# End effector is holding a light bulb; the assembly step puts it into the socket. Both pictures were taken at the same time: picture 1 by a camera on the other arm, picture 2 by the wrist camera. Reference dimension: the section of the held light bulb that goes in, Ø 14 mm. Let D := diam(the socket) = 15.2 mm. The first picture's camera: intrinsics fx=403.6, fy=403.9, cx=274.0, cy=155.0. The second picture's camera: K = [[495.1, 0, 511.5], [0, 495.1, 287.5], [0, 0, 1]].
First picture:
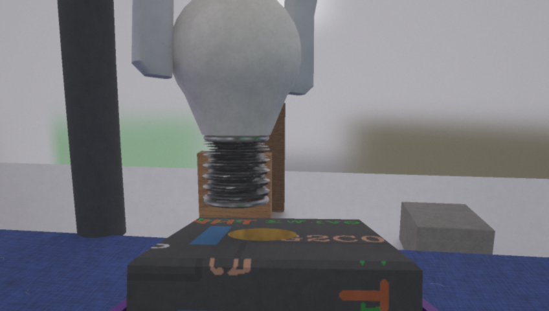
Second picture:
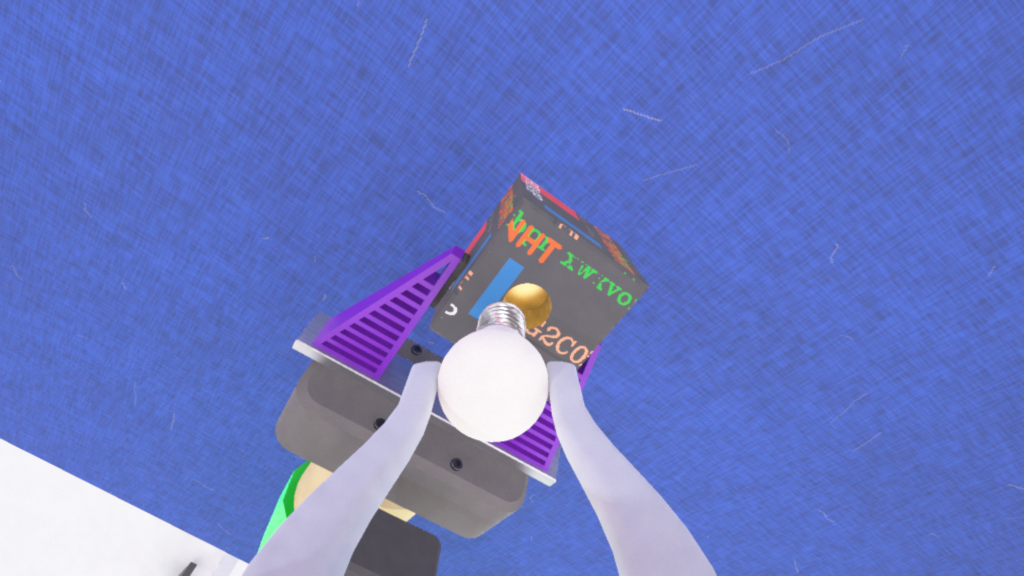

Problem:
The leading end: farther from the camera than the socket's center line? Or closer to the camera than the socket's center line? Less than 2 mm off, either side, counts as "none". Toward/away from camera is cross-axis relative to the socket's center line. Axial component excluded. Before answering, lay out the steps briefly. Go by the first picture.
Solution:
The first picture: leading end at (236, 202), socket at (262, 234)
The second picture: leading end at (502, 321), socket at (526, 306)
Let g be the gap along the axis, d the offset away from the first picture's camera, and s the offset to the right in the first picture
s ≈ -5.6 mm
In the first picture it looks 6.5 mm out along the axis: 0.98 g + 0.17 d + 0.01 s = 6.5
In the second picture it looks 3.8 mm out along the axis: 0.4 g - 0.75 d + 0.52 s = 3.8
Solving: g = 7.5 mm, d = -4.9 mm
So: closer
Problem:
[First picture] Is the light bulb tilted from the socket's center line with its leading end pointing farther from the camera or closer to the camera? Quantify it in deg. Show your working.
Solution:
If it were straight, the light bulb would be seen about 84° from end-on
It's seen about 79° from end-on
Its tail end leans 84 - 79 = 5° closer to the camera, so its leading end points farther from the camera
So: 5° farther
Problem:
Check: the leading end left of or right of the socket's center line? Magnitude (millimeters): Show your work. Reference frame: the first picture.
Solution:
Leading end at (236, 202), socket at (262, 234)
Gap along the axis ≈ 7.5 mm
Pushed straight in, it lands at (236, 238)
Its miss has a component of 26.2 px left
Scale that way ≈ 4.67 px/mm
Offset = 26.2 / 4.67 = 5.6 mm
So: 5.6 mm left
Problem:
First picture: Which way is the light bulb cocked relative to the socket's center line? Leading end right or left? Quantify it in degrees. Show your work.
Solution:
Leading end at (236, 202)
30 mm back along its center line: (236, 55)
If it were straight, that would be at (238, 58)
The difference has a component of 1.7 px left
At about 4.87 px/mm, that's 1.7 / 4.87 = 0.3 mm
Its tail end leans asin(0.3 / 30) = 1° that way, so its leading end points right
So: 1° right
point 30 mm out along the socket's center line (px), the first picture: (263, 98)
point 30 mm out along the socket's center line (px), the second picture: (530, 355)
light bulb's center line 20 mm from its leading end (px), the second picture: (496, 359)
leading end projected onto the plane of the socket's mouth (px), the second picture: (503, 310)
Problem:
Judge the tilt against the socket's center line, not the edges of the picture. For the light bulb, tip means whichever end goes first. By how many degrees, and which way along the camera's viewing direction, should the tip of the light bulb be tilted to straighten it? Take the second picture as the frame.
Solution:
4° away from the camera
